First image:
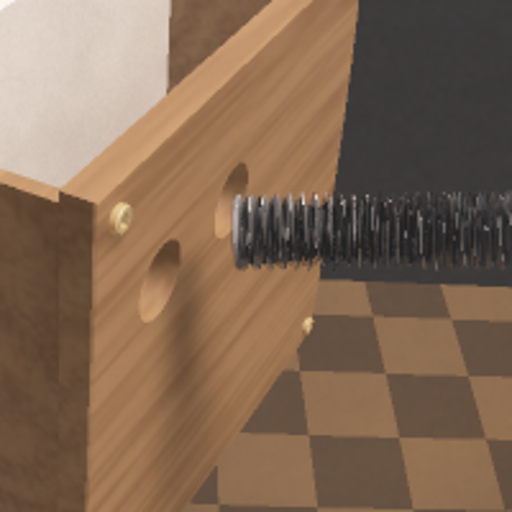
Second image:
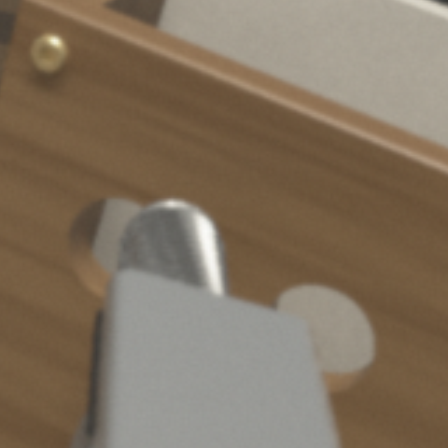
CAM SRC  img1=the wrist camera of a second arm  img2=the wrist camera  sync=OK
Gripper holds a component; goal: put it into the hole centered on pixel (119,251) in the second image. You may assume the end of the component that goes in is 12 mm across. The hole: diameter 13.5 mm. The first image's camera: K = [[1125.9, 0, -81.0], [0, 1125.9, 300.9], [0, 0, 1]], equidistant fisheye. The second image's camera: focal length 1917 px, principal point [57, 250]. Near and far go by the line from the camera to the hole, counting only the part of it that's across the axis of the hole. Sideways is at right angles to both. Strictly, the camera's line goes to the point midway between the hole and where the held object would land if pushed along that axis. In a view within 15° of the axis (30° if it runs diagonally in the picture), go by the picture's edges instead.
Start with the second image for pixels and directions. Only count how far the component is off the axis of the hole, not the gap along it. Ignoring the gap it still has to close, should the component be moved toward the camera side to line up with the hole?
No

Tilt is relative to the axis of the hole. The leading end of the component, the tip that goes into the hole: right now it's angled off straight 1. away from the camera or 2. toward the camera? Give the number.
1

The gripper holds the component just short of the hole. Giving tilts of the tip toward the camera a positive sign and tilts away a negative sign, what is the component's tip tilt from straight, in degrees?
-18°
